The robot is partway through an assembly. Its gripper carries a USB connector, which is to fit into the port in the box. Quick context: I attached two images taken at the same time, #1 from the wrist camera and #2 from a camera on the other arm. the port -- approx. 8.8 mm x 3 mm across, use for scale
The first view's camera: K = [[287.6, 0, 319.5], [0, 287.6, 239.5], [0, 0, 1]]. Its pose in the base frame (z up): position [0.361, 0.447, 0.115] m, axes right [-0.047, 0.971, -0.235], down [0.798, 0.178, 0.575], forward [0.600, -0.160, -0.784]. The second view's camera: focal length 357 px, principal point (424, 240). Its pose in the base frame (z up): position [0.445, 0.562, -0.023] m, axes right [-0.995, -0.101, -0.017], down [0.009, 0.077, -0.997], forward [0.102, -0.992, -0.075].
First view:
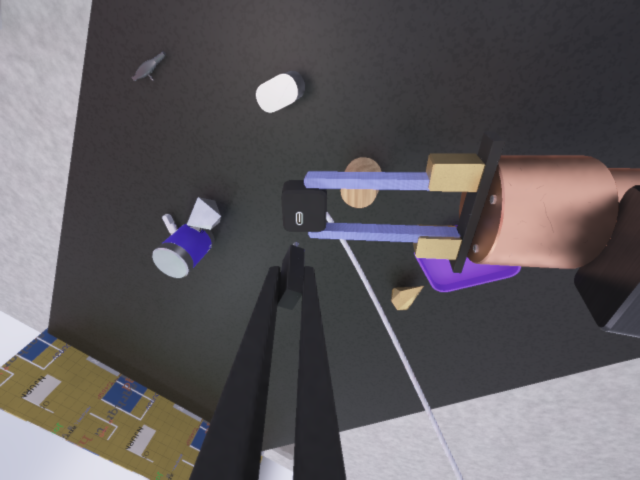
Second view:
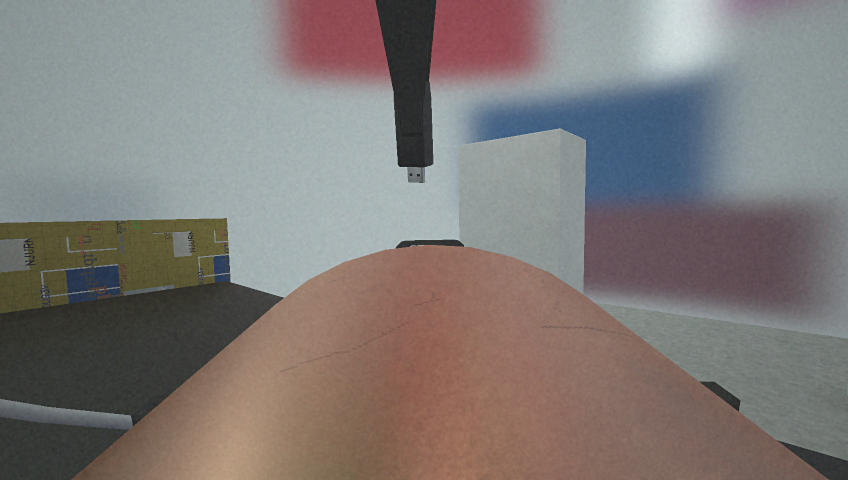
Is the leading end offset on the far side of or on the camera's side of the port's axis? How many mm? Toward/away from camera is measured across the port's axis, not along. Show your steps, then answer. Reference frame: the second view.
The second view: leading end at (416, 182), port at (420, 246)
The first view: leading end at (294, 247), port at (299, 218)
Let g be the gap along the axis, d the offset away from the second view's camera, and s the offset to the right in the second view
s ≈ -0.5 mm
In the second view it looks 28.1 mm out along the axis: 0.94 g + 0.34 d = 28.1
In the first view it looks -1.7 mm across the axis (right is positive): -0.98 d - 0.18 s = -1.7
Solving: g = 29.2 mm, d = 1.8 mm
Answer: Far side, 1.8 mm
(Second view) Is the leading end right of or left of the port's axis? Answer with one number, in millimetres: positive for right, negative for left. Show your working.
Leading end at (416, 182), port at (420, 246)
Gap along the axis ≈ 29.2 mm
Pushed straight in, it lands at (419, 245)
Its miss has a component of 1.1 px left
Scale that way ≈ 2.18 px/mm
Offset = 1.1 / 2.18 = 0.5 mm
Answer: -0.5
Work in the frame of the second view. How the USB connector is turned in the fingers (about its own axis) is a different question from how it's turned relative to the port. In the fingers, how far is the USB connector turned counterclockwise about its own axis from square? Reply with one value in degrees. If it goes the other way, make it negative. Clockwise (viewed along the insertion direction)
-24
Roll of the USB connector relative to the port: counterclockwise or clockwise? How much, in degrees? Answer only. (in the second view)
Clockwise, 24 deg
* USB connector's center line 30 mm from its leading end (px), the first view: (290, 284)
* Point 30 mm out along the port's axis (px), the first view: (297, 246)
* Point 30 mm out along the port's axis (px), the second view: (417, 181)
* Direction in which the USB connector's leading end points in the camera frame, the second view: [0.04, 0.95, 0.32]
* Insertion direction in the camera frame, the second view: [0.04, 0.95, 0.32]
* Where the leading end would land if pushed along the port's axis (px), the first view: (296, 219)
